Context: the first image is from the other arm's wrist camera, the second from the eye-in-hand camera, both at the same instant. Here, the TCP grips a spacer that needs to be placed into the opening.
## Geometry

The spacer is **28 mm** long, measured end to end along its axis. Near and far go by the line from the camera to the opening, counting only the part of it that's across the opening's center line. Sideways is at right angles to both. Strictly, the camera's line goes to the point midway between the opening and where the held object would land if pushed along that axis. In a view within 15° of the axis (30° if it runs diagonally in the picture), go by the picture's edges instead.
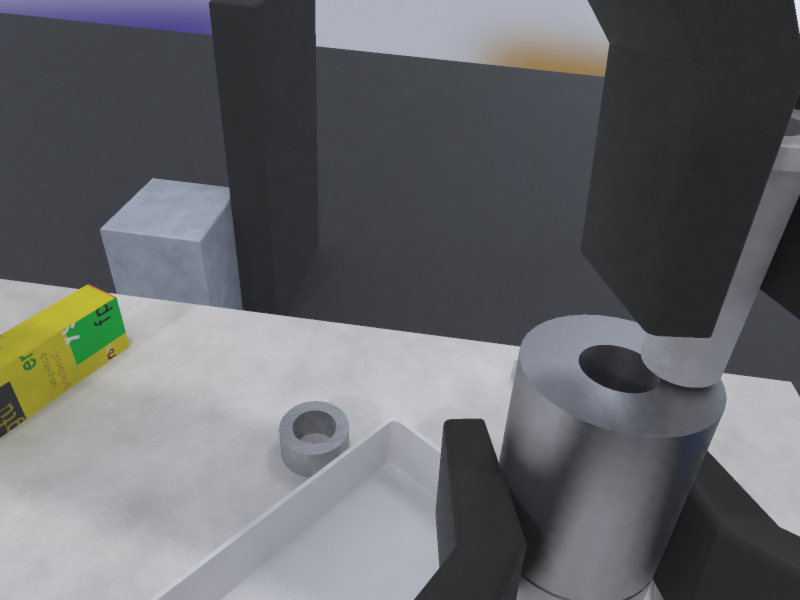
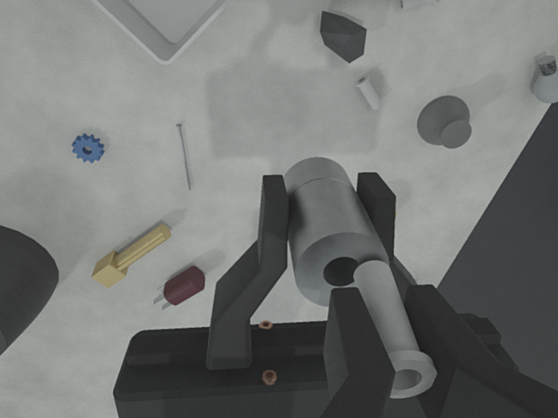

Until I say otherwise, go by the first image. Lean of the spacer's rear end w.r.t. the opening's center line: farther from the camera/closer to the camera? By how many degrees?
5° closer

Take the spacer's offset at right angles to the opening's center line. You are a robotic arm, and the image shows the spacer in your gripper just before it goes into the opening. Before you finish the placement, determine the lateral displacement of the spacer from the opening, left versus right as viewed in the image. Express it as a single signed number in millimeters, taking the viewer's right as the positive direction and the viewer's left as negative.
+6 mm

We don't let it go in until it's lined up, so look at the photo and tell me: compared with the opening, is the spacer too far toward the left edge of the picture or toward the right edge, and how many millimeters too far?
Toward the right edge, 6 mm

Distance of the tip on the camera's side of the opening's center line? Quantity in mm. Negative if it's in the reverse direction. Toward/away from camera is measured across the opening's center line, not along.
-4

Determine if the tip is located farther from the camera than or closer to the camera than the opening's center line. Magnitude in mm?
4 mm farther
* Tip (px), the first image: (680, 361)
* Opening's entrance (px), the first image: (619, 367)
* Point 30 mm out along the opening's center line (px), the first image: (697, 100)
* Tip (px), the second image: (372, 274)
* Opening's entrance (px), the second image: (342, 272)
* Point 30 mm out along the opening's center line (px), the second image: (376, 379)
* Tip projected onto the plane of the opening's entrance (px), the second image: (371, 271)
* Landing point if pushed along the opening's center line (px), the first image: (678, 368)
